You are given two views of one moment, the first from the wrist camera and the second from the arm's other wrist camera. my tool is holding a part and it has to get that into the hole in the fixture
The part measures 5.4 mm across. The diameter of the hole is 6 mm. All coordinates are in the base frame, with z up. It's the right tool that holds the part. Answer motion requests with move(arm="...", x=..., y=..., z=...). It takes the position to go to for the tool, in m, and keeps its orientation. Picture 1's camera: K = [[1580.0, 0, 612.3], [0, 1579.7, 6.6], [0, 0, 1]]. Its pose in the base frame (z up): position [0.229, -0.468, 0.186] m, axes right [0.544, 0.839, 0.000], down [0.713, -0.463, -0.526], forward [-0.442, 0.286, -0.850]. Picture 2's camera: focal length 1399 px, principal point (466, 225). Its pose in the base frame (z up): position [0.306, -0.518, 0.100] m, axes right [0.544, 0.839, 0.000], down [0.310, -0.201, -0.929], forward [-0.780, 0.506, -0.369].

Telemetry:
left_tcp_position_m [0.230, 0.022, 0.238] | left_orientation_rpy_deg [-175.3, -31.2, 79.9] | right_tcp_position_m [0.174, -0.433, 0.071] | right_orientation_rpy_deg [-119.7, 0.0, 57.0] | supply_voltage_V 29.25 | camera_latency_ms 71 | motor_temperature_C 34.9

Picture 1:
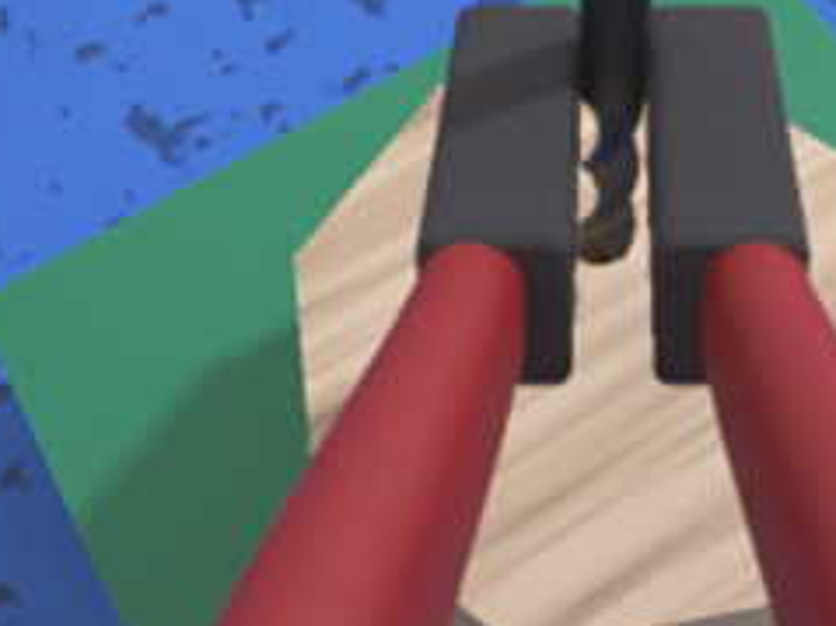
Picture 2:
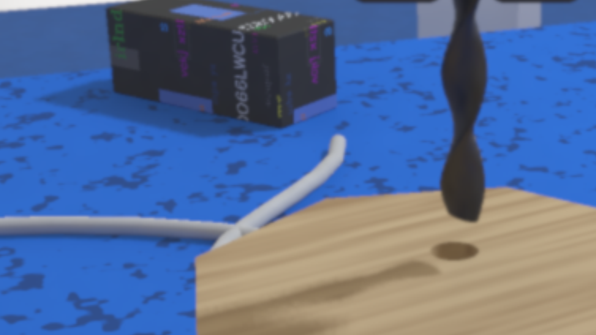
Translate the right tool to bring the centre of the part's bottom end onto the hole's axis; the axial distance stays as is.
move(arm="right", x=0.172, y=-0.433, z=0.071)

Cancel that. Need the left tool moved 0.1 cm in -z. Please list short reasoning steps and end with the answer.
Now at [0.230, 0.022, 0.238]
Move by [0.000, 0.000, -0.001]
x: 0.230 + 0.000 = 0.230
y: 0.022 + 0.000 = 0.022
z: 0.238 - 0.001 = 0.237
So: move(arm="left", x=0.230, y=0.022, z=0.237)
